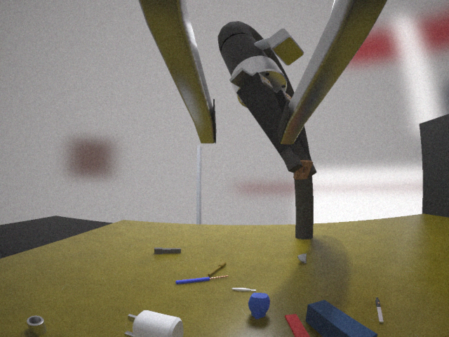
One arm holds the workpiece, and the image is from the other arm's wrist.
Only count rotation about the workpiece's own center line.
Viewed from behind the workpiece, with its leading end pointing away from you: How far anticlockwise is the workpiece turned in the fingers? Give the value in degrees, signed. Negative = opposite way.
-12.7
